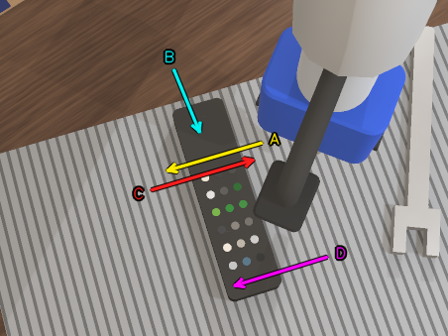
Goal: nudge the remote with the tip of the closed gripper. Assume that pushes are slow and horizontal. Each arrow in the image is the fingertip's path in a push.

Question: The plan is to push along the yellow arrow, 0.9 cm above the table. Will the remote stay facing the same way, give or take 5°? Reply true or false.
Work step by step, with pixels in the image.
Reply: The push goes from (261, 142) to (168, 170).
In the image, it goes mostly left.
The center of mass is at (225, 198).
The push's line passes above the center of mass.
Pushing left, above the center of mass, turns it counterclockwise.
Answer: false
